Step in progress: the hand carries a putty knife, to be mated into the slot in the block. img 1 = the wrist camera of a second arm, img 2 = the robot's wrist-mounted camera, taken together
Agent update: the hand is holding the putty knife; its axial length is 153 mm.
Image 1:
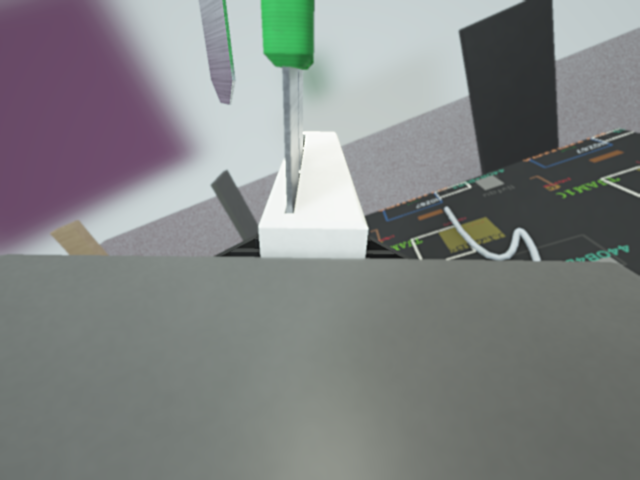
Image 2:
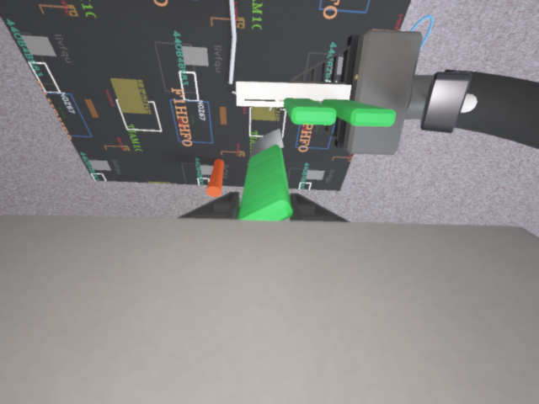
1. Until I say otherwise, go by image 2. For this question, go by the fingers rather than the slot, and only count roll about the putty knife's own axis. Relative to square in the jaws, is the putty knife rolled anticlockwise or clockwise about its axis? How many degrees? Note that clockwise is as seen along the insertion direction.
31 degrees anticlockwise
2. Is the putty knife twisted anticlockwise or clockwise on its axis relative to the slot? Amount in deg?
31 degrees anticlockwise
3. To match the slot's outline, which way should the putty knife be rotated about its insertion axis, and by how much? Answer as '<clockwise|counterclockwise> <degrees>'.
clockwise 31
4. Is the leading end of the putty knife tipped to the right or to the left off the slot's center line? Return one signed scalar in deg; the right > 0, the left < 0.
0
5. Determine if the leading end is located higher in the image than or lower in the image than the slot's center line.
lower
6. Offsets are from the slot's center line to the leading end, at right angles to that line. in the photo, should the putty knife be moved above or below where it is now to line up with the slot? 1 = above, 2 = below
1
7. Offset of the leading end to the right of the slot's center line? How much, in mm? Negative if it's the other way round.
5.4
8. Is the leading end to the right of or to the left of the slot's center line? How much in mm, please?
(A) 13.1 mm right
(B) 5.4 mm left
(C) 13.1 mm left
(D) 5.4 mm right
D
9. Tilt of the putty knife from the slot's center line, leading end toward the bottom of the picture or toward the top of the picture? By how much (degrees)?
2 degrees up
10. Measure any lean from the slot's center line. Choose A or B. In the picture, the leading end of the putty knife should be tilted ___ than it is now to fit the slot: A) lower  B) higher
A
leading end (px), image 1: (225, 104)
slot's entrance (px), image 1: (302, 140)
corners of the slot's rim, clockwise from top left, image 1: (301, 134), (306, 134), (304, 147), (298, 147)
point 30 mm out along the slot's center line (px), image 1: (302, 56)
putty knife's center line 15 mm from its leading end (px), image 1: (219, 58)
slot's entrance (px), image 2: (260, 100)
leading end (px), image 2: (266, 135)
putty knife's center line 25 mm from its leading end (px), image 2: (265, 141)
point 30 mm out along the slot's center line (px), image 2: (259, 102)
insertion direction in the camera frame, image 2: [0.00, -0.40, 0.92]
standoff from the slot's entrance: 13.8 mm
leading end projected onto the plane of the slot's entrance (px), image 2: (266, 132)
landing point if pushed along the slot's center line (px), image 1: (229, 141)
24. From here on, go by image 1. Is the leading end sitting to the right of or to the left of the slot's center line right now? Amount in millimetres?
29.4 mm left
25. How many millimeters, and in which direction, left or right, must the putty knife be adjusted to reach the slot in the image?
29.4 mm, right
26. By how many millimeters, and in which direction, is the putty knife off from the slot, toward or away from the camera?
2.0 mm toward the camera
